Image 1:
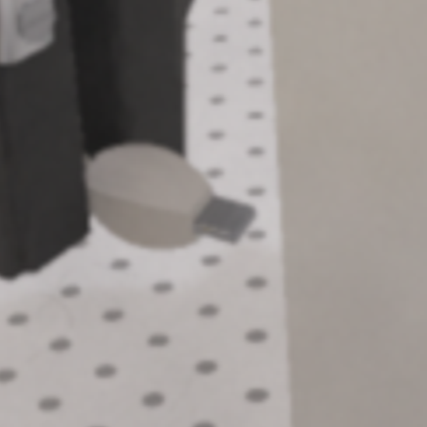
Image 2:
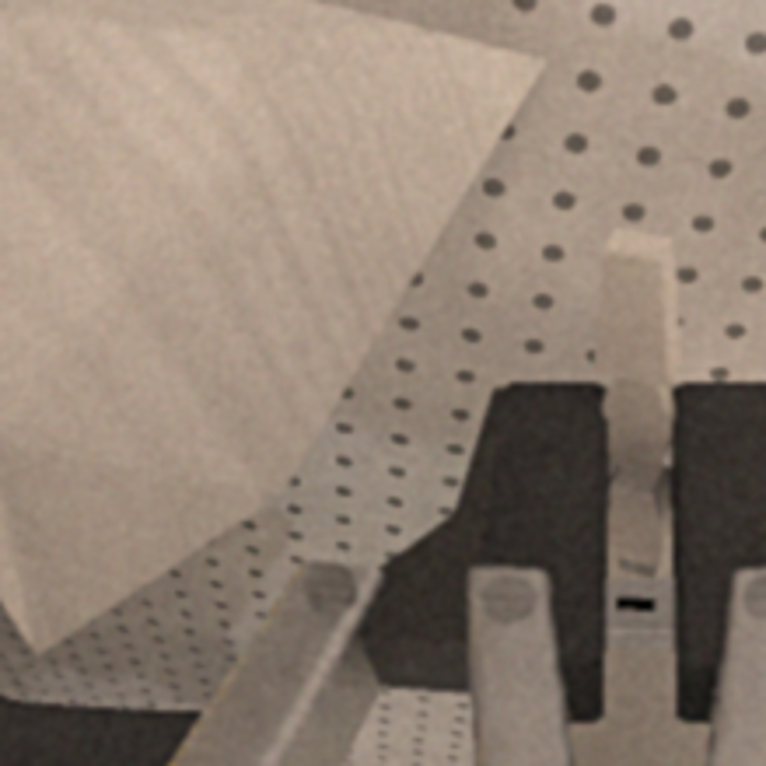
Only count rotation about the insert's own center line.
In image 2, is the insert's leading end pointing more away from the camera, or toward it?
away
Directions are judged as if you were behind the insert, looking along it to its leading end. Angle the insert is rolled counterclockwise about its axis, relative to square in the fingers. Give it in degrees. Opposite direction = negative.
-18
